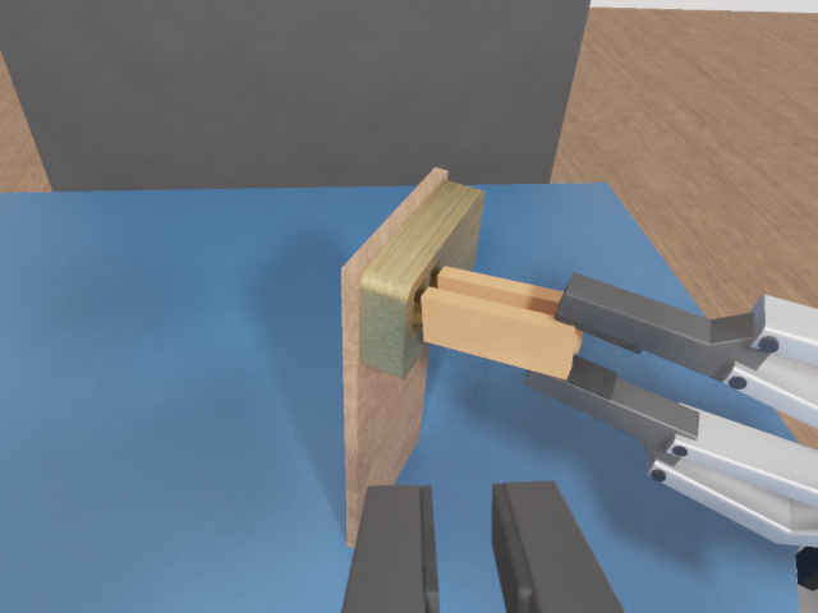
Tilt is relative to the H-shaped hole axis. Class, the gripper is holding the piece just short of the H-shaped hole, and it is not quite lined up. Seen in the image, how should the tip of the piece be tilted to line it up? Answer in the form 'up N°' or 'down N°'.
up 4°
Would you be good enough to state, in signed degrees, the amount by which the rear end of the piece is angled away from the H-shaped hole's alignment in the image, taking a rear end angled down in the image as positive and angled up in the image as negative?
-4°
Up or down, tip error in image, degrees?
Down 4°
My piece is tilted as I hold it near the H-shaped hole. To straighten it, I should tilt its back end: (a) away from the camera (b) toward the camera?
a
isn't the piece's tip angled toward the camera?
no
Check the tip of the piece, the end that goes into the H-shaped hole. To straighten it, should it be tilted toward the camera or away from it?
Toward the camera
